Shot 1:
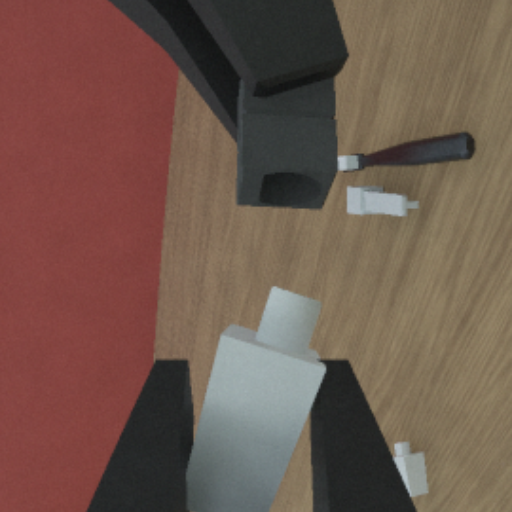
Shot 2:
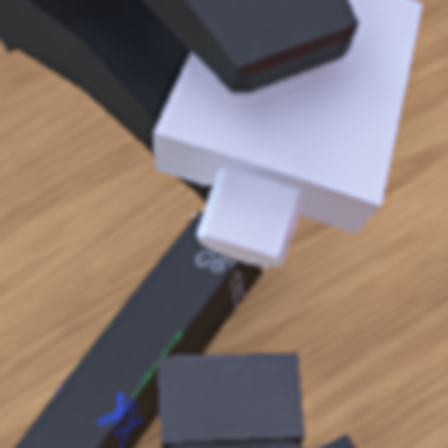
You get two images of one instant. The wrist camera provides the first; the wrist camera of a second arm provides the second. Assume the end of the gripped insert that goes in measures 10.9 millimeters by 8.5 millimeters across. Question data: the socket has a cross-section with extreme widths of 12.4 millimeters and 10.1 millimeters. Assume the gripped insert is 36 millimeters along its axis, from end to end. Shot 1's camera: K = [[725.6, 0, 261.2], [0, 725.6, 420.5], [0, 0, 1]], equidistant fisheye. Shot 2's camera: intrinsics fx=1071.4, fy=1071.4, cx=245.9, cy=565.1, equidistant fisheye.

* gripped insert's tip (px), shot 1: [290, 291]
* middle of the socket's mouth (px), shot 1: [284, 189]
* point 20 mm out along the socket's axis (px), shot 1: [285, 306]
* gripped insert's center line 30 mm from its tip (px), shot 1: [234, 466]
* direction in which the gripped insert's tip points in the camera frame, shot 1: [0.30, -0.93, -0.19]
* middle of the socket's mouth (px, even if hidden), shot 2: [225, 378]
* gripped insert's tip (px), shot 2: [239, 251]
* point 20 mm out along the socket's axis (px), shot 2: [216, 223]
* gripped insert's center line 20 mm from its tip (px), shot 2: [288, 102]
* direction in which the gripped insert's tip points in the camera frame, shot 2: [-0.30, 0.95, 0.07]
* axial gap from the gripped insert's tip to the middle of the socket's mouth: 16.8 mm
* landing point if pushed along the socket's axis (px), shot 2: [248, 381]
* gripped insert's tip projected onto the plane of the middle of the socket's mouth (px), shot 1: [290, 197]
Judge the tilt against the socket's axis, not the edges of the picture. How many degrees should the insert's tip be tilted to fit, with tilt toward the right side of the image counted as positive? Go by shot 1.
-18.1°
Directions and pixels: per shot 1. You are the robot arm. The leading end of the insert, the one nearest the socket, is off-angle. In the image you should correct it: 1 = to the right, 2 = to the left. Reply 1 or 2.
2
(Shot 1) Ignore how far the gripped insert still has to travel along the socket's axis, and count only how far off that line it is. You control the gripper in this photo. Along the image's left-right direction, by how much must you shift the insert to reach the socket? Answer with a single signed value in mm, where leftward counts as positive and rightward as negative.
+0.9 mm
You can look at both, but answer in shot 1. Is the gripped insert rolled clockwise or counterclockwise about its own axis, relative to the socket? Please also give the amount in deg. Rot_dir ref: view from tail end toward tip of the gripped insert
counterclockwise, 3.3°
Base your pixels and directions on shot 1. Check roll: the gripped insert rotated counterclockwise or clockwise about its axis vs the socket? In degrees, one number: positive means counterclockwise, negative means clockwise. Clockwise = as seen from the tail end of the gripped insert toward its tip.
+3.3
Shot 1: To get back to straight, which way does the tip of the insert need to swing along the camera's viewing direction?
Away from the camera
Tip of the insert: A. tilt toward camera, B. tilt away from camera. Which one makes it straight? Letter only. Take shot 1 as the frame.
B
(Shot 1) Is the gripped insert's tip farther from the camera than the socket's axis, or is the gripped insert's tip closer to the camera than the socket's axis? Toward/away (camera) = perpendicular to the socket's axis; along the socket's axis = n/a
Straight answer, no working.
farther
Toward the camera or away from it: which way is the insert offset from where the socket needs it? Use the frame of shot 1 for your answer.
Away
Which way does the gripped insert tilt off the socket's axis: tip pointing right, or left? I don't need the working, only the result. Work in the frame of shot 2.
left
